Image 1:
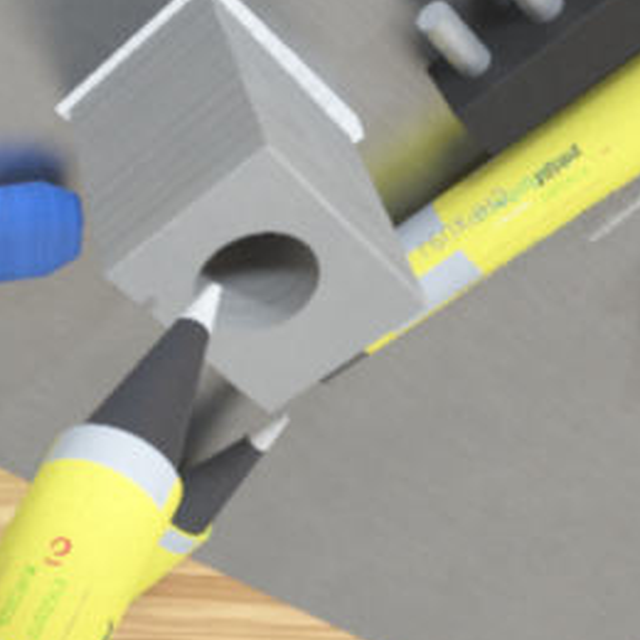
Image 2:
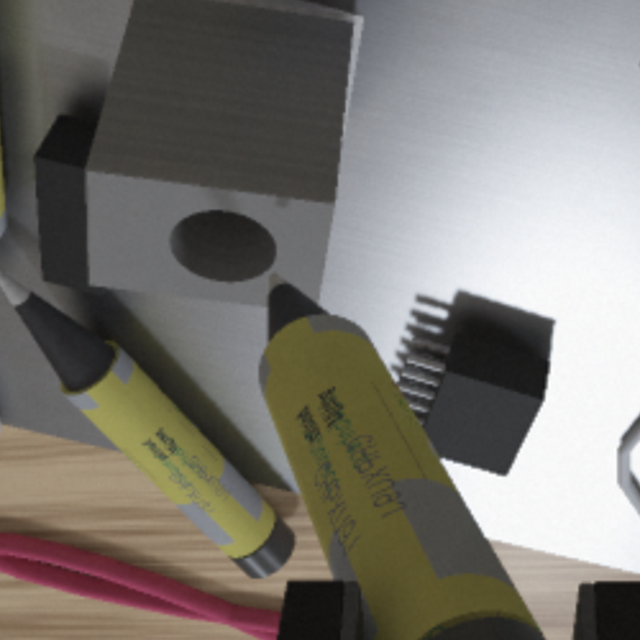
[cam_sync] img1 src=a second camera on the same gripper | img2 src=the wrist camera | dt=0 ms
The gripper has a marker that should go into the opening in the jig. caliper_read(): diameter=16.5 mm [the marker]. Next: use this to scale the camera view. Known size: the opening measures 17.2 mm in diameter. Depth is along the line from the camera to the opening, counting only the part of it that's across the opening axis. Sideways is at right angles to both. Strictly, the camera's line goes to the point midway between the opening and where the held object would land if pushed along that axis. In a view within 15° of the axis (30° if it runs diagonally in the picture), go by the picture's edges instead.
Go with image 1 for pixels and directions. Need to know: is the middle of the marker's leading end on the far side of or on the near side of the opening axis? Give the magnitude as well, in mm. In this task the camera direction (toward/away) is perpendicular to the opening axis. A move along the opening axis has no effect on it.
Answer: Near side, 7 mm

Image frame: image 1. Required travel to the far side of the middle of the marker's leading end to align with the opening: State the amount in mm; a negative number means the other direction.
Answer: 7

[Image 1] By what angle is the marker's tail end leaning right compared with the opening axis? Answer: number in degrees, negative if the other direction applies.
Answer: -31

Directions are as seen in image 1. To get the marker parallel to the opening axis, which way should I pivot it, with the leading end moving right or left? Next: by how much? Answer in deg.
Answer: Left, 31°

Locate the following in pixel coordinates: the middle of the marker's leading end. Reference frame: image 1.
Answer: (214, 288)

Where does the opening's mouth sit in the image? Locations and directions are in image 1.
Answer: (256, 283)

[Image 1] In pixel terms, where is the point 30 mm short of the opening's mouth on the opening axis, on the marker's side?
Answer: (304, 431)

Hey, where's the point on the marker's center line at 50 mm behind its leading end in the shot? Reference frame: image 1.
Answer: (59, 579)

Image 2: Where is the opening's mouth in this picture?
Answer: (223, 247)

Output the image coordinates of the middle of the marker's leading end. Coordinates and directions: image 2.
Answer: (274, 277)

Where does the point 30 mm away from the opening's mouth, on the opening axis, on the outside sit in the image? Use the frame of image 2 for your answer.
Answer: (196, 397)

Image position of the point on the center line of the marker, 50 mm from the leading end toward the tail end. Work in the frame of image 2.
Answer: (346, 427)

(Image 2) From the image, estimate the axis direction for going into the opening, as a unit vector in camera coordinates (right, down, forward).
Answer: [0.00, -0.73, 0.69]

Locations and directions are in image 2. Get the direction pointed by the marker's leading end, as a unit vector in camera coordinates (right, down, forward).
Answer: [-0.32, -0.35, 0.88]

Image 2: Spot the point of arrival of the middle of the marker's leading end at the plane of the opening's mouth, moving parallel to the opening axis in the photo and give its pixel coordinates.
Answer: (278, 246)

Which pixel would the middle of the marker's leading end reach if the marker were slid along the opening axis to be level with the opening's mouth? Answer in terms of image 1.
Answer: (205, 258)

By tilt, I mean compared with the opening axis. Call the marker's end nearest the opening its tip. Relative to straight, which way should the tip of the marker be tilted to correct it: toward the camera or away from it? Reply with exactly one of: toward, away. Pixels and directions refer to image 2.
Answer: toward

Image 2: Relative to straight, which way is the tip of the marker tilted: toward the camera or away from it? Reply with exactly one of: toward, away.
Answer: away

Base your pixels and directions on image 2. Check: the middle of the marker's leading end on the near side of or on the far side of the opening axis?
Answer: Near side
